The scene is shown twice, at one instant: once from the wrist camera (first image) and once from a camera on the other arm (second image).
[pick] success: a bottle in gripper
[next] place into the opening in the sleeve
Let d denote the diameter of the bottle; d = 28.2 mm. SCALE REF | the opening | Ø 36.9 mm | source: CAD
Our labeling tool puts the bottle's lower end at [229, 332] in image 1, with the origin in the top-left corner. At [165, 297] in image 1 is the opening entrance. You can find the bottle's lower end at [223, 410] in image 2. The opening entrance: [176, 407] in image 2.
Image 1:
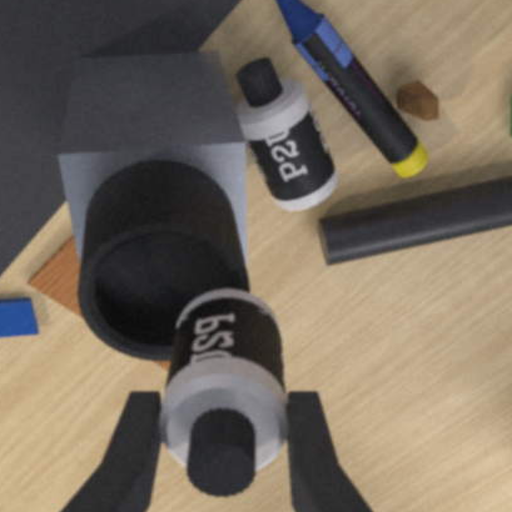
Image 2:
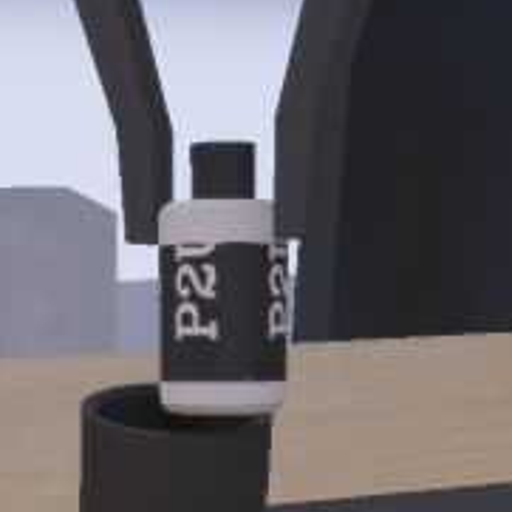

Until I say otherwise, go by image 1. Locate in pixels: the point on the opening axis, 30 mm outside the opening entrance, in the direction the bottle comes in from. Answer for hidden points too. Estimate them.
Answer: [170, 374]
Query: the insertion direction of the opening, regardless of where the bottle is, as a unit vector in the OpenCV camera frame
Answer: [-0.13, -0.63, 0.77]
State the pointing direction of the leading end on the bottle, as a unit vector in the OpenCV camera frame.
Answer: [0.00, -0.49, 0.87]
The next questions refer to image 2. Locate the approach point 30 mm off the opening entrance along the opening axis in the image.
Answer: [181, 277]
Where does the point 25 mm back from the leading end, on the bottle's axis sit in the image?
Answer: [223, 294]
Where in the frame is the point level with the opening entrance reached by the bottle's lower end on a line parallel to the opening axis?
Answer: [222, 428]
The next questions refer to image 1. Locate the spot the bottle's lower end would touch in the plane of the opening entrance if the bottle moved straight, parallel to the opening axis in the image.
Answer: [227, 322]
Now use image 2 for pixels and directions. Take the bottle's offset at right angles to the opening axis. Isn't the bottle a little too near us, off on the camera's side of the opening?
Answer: Yes
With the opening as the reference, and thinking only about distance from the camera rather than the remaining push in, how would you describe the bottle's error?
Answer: Closer to the camera than the target
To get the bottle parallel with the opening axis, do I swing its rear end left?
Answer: no
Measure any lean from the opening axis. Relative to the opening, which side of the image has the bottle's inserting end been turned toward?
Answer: Right
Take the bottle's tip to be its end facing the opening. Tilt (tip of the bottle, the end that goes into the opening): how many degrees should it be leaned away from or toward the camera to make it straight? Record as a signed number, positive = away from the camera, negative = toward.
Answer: 12°
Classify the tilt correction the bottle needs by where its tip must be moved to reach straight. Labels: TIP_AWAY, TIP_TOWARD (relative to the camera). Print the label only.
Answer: TIP_AWAY
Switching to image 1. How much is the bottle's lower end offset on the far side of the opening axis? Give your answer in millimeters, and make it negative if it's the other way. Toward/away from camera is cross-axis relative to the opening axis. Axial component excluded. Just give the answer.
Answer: 10.9
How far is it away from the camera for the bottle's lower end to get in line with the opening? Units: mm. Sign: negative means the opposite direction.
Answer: -10.9
